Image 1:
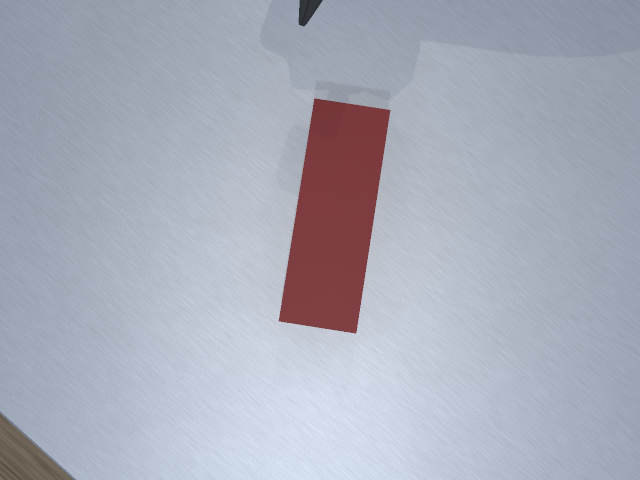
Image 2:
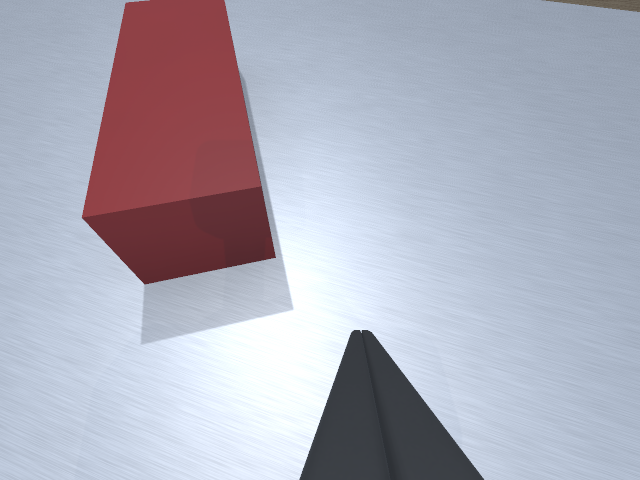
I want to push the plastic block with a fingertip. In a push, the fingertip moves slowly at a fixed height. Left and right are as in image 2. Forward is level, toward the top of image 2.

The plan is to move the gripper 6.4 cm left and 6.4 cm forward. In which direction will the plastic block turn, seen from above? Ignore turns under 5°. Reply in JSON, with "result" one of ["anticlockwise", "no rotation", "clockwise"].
{"result": "clockwise"}
